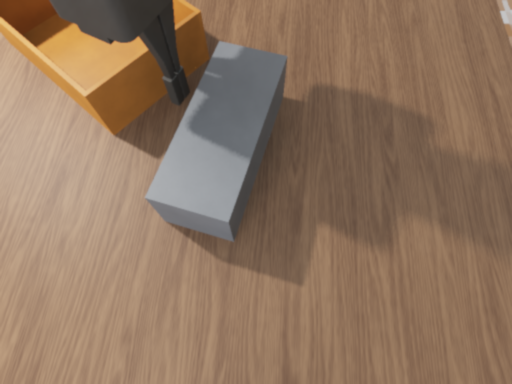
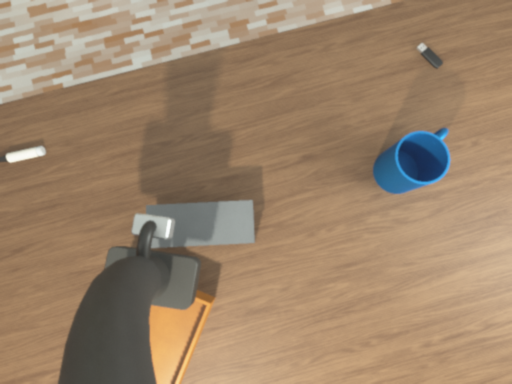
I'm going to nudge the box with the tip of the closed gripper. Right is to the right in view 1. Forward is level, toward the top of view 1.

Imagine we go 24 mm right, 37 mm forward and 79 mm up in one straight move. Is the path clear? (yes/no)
yes
